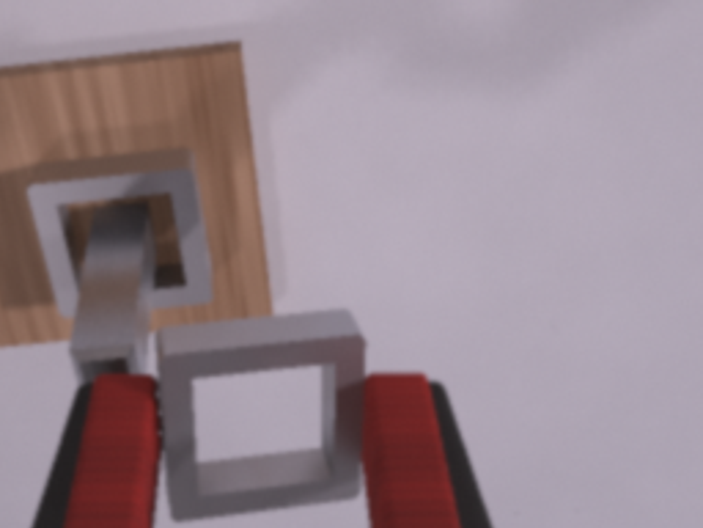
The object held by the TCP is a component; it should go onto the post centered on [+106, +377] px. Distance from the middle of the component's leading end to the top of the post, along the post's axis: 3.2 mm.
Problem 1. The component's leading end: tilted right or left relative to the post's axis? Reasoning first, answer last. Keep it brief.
Leading end at (255,400)
10 mm back along its center line: (271,449)
If it were straight, that would be at (258,460)
The difference has a component of 12.0 px right
At about 8.93 px/mm, that's 12.0 / 8.93 = 1.3 mm
Its back end leans asin(1.3 / 10) = 7° that way, so its leading end points left
Answer: left
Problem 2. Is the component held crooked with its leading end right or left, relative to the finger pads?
left
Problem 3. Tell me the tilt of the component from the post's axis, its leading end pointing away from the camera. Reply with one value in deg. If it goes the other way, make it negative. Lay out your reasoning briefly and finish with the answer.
Leading end at (255,400)
10 mm back along its center line: (271,449)
If it were straight, that would be at (258,460)
The difference has a component of 9.7 px towards the camera
At about 6.52 px/mm, that's 9.7 / 6.52 = 1.5 mm
Its back end leans asin(1.5 / 10) = 9° that way, so its leading end points away from the camera
Answer: +9
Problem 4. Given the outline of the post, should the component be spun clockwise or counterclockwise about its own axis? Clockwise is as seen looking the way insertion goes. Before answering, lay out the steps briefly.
Across its leading end, its midline runs from (159,411) to (349,389)
Matched to the post, that would run from (160,419) to (349,381)
So it's rolled about 6° clockwise
Answer: counterclockwise
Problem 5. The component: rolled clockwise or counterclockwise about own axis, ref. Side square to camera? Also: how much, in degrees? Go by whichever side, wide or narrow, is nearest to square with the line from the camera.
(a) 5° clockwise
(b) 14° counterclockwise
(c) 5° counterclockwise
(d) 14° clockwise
d
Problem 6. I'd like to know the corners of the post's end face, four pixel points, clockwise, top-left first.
(78,362), (125,357), (133,392), (87,397)
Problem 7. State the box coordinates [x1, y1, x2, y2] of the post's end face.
[78, 357, 133, 397]
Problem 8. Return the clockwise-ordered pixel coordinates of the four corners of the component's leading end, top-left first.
(153,326), (351,306), (347,466), (165,489)
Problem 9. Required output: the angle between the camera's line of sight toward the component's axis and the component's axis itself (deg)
35
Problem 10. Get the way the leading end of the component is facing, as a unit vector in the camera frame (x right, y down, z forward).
[-0.18, -0.45, 0.88]
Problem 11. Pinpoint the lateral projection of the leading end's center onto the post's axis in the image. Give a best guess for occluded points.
(104,395)
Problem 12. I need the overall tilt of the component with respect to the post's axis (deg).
12
